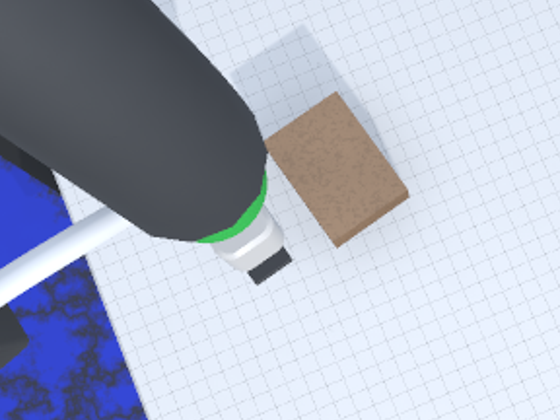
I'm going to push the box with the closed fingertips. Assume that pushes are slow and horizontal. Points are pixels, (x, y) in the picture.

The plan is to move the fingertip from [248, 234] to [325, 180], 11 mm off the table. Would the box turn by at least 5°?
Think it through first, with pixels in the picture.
In the picture, it goes mostly right.
The center of mass is at [336, 170].
The push's line passes through the center of mass.
Pushing right, through the center of mass, slides it with almost no turn.
Answer: No.
